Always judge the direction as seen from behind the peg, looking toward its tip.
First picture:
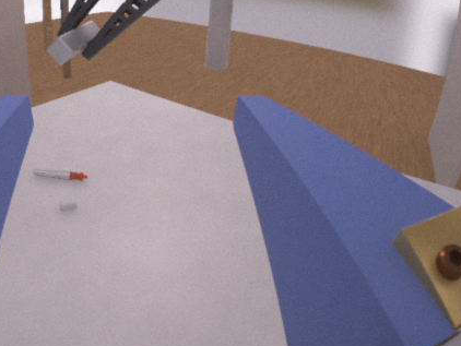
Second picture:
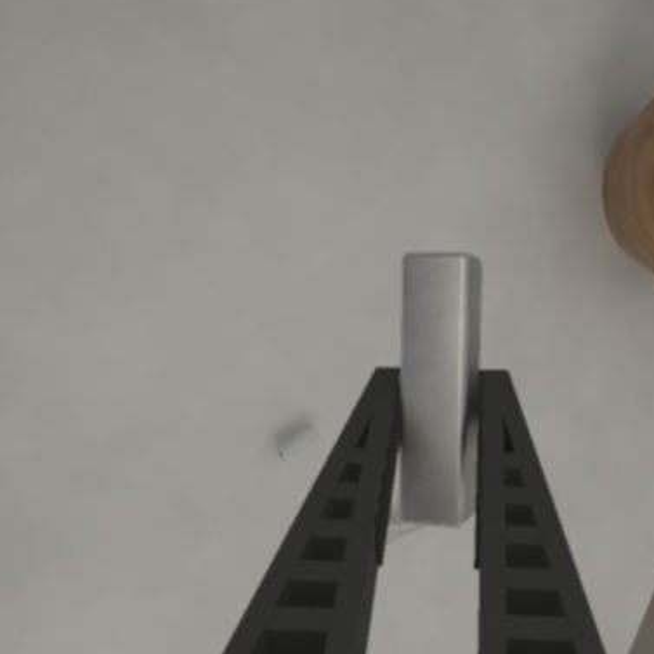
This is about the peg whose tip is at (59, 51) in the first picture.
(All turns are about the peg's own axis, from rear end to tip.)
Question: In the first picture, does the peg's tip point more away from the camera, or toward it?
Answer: toward

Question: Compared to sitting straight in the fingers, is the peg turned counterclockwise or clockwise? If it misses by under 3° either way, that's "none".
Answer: counterclockwise

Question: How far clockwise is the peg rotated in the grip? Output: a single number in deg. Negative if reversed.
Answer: -12
